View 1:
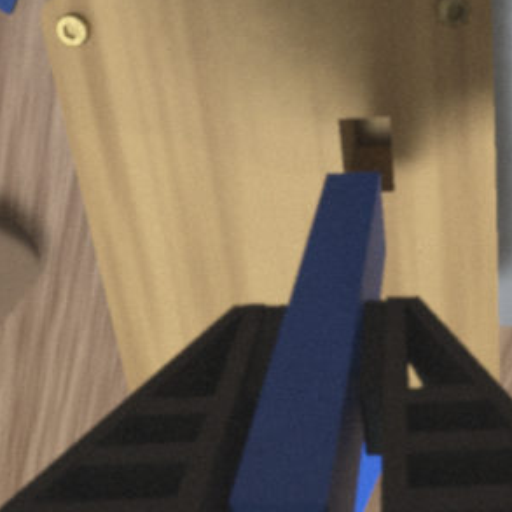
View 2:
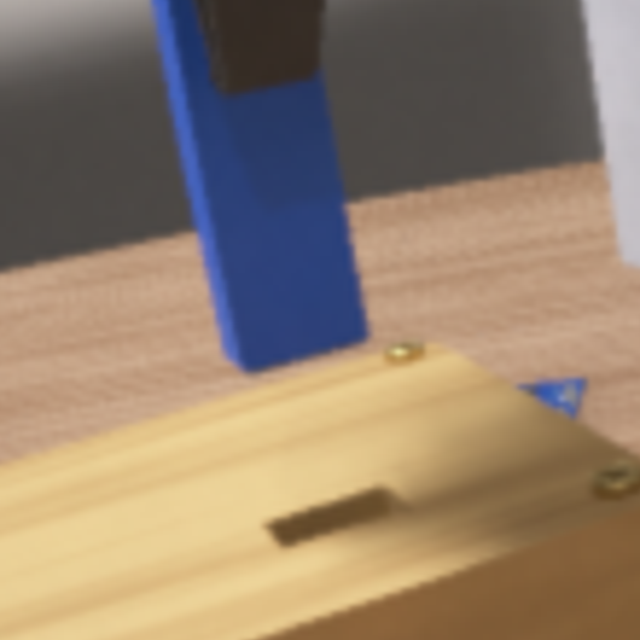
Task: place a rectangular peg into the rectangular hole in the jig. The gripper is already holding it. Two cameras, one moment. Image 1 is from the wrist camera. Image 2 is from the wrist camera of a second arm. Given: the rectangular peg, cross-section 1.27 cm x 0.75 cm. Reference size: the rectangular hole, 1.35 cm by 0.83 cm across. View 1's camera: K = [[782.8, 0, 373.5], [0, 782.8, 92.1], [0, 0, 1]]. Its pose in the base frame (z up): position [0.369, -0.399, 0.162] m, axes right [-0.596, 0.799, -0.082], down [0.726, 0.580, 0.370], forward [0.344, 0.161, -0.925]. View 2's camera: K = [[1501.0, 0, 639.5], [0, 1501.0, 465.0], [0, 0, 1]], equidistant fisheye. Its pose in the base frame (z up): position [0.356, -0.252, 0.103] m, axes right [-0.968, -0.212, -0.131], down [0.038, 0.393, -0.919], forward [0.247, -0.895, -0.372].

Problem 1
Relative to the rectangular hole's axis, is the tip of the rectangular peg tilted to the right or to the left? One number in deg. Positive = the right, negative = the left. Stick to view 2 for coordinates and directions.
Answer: 0

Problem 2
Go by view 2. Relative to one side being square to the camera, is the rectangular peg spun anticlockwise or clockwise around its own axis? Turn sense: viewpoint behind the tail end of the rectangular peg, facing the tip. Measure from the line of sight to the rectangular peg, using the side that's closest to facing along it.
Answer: anticlockwise

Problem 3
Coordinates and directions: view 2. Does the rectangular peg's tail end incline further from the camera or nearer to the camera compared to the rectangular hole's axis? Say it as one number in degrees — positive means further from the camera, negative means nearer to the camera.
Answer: 0

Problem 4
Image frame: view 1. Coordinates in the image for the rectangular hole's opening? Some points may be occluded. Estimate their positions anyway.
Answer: [366, 155]

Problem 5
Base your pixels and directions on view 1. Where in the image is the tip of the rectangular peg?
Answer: [357, 209]

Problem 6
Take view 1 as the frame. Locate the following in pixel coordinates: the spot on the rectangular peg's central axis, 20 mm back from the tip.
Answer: [340, 295]

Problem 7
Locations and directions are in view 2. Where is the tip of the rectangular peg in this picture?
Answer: [298, 354]

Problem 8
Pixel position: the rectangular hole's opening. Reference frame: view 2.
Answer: [335, 515]

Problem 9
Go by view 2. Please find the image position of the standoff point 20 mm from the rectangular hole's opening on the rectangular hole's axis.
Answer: [292, 322]

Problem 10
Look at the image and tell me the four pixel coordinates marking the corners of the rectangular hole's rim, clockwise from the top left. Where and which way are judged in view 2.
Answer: [260, 523], [384, 483], [412, 507], [282, 549]

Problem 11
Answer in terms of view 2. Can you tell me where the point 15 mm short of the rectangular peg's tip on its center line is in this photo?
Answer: [267, 200]

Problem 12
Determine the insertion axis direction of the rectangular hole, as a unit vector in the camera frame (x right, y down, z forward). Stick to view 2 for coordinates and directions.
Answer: [0.13, 0.92, 0.37]

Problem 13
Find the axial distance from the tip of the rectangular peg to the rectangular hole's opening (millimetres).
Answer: 16.9 mm

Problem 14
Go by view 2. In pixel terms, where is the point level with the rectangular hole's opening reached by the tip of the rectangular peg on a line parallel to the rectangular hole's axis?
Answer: [334, 516]

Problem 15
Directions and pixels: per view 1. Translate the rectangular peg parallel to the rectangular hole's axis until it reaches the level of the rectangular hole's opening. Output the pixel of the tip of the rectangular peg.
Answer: [368, 156]

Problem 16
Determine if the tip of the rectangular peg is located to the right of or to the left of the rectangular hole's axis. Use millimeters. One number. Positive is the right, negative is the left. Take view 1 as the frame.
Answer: 0.2

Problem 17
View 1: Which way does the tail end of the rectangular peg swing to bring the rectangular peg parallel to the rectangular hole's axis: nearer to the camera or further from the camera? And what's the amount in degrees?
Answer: 0°

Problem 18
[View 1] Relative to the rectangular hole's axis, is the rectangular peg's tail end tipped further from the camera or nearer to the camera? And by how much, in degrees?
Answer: 0°
